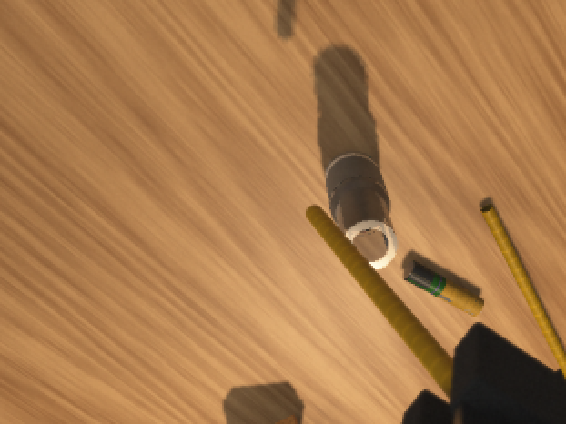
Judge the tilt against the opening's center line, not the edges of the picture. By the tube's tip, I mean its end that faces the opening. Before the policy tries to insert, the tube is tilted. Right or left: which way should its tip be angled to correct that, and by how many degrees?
Right, 12.5 degrees
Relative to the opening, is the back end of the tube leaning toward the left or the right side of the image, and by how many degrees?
Toward the right side, 12.5 degrees
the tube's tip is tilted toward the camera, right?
no
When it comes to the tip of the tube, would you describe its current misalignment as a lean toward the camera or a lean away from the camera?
Away
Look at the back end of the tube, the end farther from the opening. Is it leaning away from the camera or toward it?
Toward it
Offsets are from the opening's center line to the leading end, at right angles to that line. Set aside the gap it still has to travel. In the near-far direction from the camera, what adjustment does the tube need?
Move it farther from the camera.
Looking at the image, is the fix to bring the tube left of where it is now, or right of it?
The fix is to bring it right.
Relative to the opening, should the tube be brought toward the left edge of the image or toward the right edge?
It should be brought toward the right edge.
